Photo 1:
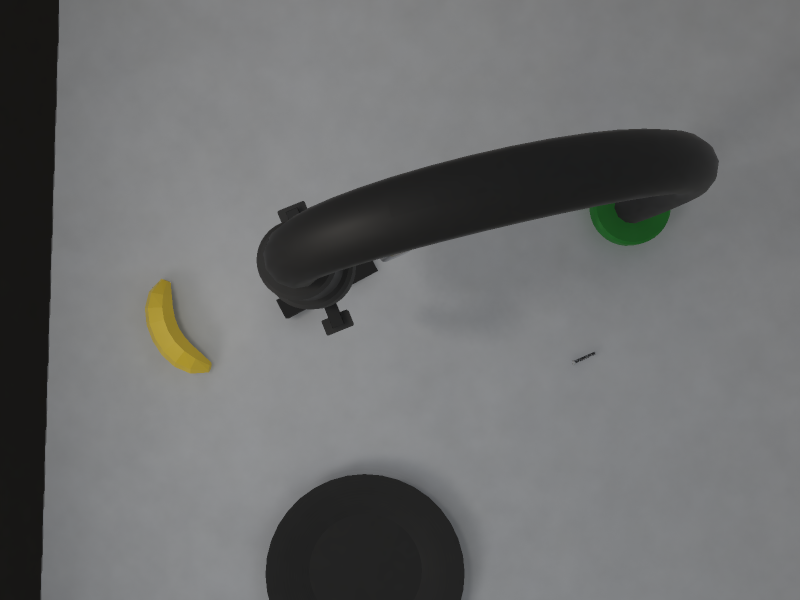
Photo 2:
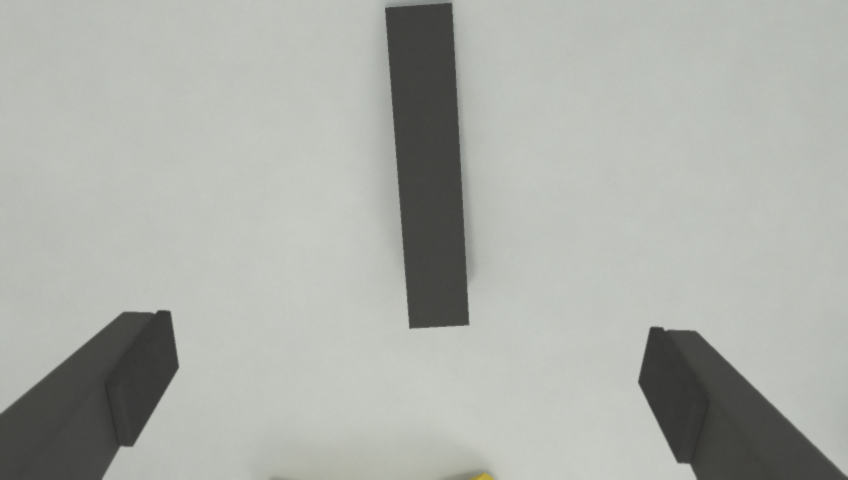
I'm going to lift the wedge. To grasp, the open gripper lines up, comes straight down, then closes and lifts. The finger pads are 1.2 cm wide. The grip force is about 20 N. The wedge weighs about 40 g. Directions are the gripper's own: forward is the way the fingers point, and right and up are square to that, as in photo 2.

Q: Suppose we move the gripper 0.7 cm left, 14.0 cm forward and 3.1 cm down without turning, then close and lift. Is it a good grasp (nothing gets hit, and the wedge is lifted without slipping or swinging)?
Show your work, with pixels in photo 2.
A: Open fingertips: [292, 206] and [502, 214]
Their height above the table: 0.7 cm
Way in: clear.
The fingers overlap it by 1.4 cm from their tips.
Width at the pads: 2.3 cm
Once gripped, the pads press on it head-on.
Weight: about 40 g
Center of mass: [432, 208], 0.2 cm horizontally from the middle of where it's gripped
The pads can hold that.
Answer: Yes.

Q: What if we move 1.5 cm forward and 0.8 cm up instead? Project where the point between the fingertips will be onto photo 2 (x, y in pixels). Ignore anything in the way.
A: [413, 269]

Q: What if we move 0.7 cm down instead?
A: [409, 378]

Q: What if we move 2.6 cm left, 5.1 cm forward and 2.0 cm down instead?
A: [313, 297]

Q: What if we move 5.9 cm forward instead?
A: [415, 218]
